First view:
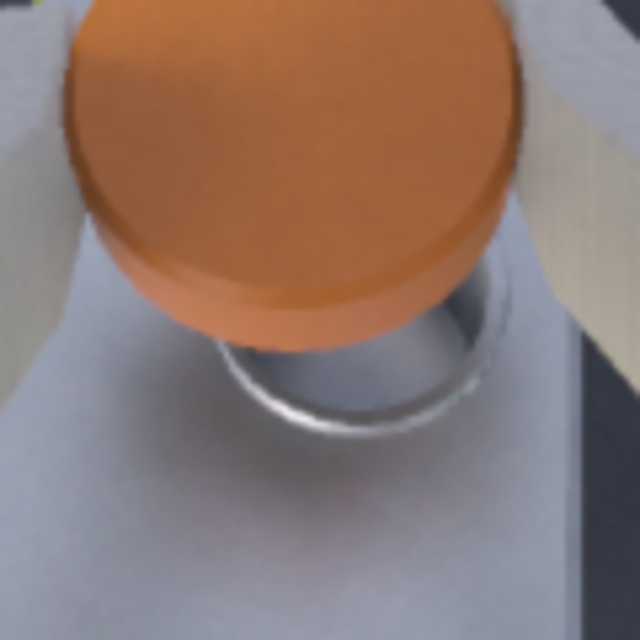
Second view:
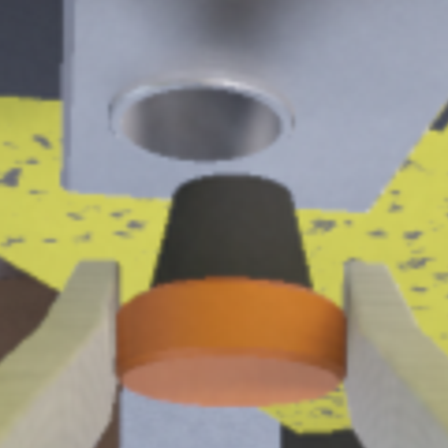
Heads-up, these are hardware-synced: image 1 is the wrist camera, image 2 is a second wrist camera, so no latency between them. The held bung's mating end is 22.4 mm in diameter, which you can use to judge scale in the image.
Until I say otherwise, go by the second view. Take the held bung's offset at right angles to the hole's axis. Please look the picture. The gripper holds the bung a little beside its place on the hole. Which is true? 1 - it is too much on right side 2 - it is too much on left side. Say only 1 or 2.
1
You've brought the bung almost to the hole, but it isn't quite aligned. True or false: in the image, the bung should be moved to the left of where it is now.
True
